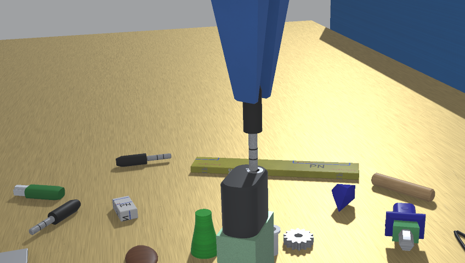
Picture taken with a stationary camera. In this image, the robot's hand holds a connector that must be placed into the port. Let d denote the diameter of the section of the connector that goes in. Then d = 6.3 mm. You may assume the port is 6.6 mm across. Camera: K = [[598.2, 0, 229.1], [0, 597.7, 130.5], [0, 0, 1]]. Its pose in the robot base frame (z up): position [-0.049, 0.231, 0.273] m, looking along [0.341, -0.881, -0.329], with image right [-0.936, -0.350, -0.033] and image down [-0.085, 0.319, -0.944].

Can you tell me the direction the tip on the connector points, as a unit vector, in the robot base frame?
[0.00, 0.00, -1.00]

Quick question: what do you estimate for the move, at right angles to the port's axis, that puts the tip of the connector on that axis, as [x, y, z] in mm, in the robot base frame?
[-0.5, -1.9, 0.0]

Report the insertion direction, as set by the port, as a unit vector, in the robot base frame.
[0.00, 0.00, -1.00]
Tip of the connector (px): (253, 170)
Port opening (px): (255, 170)
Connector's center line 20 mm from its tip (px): (253, 144)
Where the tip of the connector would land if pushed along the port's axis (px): (253, 171)
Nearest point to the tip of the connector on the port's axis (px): (255, 169)
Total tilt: 0°
